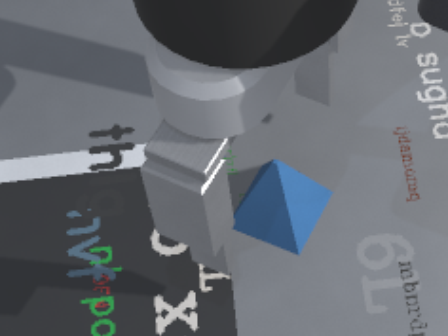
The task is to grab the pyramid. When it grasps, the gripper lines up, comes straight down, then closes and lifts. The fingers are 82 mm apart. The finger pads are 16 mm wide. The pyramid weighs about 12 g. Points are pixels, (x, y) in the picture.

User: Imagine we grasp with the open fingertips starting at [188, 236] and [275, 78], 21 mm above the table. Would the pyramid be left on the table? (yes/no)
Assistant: yes
